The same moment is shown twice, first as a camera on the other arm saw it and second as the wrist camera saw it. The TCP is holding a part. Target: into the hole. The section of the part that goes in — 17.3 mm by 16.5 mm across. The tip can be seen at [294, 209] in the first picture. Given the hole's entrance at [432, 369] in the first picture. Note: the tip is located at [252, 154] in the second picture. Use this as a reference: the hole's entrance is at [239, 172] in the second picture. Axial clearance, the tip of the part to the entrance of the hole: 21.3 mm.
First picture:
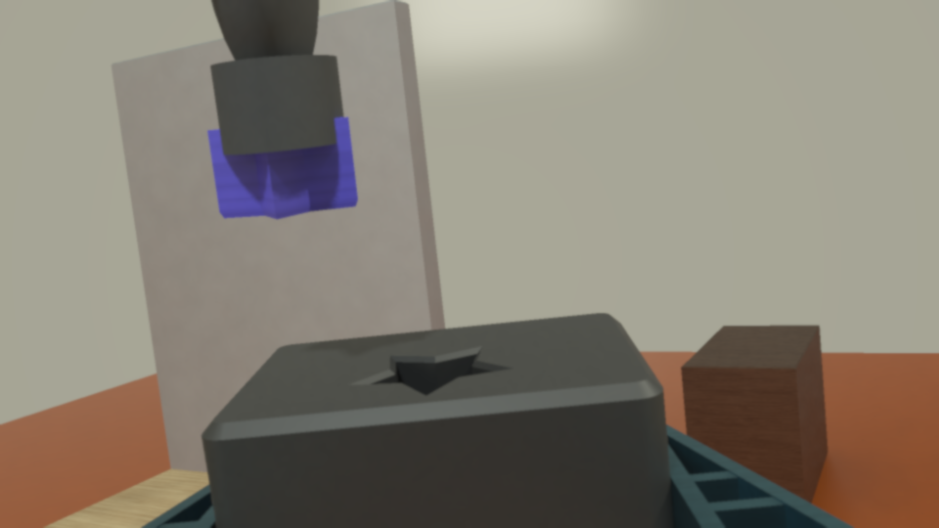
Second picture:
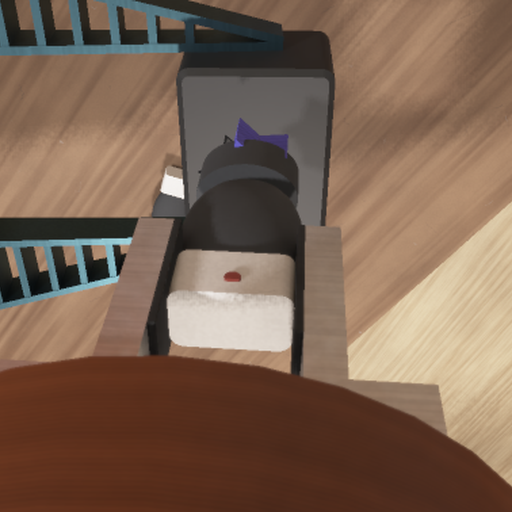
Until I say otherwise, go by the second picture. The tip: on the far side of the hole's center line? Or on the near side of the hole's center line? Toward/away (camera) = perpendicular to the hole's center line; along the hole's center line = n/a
Near side
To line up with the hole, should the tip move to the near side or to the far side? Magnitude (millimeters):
16 mm to the far side
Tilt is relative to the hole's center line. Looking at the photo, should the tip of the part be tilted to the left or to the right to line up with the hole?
To the left.
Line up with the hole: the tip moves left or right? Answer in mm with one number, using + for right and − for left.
-3
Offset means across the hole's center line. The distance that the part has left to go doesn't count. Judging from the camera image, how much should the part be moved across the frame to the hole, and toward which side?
3 mm toward the left
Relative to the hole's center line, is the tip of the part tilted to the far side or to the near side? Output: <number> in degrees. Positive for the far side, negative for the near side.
-1
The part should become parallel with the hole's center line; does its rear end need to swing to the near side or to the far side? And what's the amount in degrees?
1° to the near side
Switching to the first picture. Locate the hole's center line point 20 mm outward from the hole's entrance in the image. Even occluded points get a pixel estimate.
[413, 210]
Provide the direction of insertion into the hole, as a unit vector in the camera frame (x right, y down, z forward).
[0.11, 0.98, 0.16]
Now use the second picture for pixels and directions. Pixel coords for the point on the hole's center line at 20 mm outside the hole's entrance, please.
[235, 213]
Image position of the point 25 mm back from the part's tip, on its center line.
[244, 216]
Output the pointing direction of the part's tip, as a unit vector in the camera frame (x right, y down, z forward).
[0.06, -0.64, 0.76]
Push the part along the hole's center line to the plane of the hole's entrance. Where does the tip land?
[255, 114]
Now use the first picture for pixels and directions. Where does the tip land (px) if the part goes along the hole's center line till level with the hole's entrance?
[317, 371]
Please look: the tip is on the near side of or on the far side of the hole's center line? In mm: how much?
6 mm to the far side
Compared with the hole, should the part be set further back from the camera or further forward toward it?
Further forward
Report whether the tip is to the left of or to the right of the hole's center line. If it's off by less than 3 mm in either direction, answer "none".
Left
